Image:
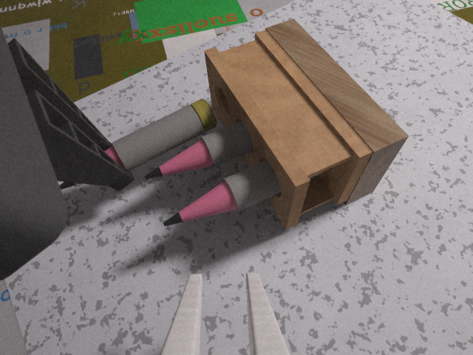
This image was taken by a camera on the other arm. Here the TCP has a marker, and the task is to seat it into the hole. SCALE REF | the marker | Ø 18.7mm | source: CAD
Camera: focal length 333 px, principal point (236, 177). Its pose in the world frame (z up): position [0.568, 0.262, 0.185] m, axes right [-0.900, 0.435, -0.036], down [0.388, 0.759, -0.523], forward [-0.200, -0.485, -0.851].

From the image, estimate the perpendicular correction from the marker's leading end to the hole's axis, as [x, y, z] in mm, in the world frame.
[0.0, -6.4, -3.0]

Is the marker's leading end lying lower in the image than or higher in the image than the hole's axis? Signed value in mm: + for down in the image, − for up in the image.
2.7

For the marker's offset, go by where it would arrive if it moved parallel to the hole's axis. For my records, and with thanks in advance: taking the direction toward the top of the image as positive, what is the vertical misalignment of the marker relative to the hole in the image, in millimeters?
-2.7 mm

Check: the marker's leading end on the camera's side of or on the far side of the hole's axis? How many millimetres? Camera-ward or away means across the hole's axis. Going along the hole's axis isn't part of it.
Unclear from this view: probably between 13.0 mm to the camera's side and 1.0 mm to the camera's side. I'd look again from closer, or from another side.

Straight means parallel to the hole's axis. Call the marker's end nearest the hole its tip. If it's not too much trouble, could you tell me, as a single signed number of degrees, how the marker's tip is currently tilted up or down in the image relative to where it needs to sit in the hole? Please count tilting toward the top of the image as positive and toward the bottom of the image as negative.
+6°

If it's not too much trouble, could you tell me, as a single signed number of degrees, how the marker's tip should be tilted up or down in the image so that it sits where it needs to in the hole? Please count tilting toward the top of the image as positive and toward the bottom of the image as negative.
-6°

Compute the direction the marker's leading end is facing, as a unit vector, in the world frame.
[-0.99, -0.09, 0.04]

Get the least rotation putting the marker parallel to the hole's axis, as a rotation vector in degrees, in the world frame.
[0, -2, -5]

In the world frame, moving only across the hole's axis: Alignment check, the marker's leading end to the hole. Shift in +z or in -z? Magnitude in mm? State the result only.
-z, 3.0 mm
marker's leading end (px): (209, 112)
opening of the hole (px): (222, 102)
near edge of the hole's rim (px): (226, 101)
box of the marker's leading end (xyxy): [203, 99, 216, 124]
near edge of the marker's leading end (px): (212, 111)
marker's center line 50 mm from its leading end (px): (134, 150)
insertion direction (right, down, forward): [0.90, -0.39, 0.20]
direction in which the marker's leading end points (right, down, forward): [0.85, -0.48, 0.21]
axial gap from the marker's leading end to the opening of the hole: 11.1 mm
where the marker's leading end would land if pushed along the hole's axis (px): (226, 106)
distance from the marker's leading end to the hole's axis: 7.0 mm
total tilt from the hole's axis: 6 degrees
